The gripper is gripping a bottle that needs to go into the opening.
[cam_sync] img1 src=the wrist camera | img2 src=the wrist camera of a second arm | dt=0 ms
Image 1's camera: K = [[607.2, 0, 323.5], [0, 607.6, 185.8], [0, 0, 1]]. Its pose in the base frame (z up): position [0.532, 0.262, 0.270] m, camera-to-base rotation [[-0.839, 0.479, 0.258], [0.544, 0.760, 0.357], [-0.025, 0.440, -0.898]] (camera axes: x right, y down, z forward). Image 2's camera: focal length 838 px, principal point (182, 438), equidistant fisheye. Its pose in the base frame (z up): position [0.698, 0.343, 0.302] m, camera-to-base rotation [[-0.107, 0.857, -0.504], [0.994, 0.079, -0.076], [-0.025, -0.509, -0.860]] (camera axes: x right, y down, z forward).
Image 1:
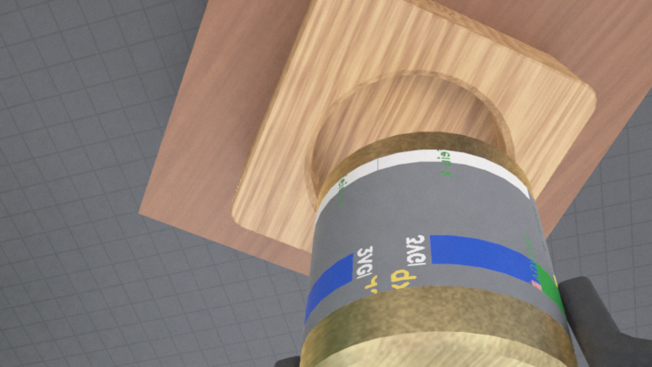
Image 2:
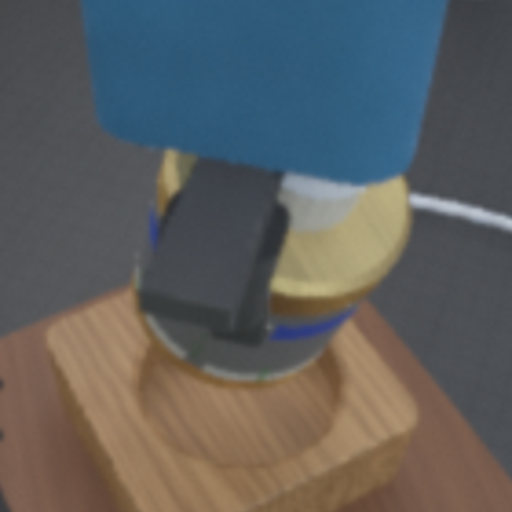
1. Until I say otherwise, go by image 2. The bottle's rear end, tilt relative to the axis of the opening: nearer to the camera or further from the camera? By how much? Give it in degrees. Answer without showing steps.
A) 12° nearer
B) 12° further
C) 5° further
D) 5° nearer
A

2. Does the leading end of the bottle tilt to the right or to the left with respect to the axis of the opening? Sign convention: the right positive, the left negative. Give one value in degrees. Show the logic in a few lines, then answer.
Leading end at (233, 297)
50 mm back along its center line: (286, 193)
If it were straight, that would be at (237, 152)
The difference has a component of 50.3 px to the right
At about 4.62 px/mm, that's 50.3 / 4.62 = 10.9 mm
Its rear end leans asin(10.9 / 50) = 13° that way, so its leading end points to the left
So: -13

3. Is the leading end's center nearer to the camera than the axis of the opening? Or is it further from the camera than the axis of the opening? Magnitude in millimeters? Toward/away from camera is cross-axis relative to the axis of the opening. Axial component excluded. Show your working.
Image 2: leading end at (233, 297), opening at (240, 372)
Image 1: leading end at (422, 210), opening at (408, 172)
Let g be the gap along the axis, d the offset away from image 2's camera, and s the offset to the right in image 2
s ≈ -3.1 mm
In image 2 it looks 19.9 mm out along the axis: 0.58 g + 0.82 d + 0.01 s = 19.9
In image 1 it looks 1.2 mm across the axis (right is positive): 0.94 d + 0.33 s = 1.2
Solving: g = 31.0 mm, d = 2.4 mm
So: 2.4 mm further

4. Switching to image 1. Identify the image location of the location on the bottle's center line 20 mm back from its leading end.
(426, 271)

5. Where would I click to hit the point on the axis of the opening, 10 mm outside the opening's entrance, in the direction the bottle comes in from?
(412, 187)

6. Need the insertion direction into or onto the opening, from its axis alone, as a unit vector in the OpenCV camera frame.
[0.02, -0.44, 0.90]

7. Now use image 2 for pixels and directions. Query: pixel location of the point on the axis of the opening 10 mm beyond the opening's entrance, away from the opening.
(241, 352)

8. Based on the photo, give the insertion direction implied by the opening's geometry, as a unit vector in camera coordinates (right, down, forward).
[0.03, 0.51, 0.86]

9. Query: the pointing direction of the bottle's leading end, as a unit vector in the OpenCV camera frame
[-0.18, 0.30, 0.94]

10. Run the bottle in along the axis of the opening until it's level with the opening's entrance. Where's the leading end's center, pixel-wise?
(230, 365)

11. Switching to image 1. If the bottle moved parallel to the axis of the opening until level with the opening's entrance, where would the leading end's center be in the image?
(410, 161)
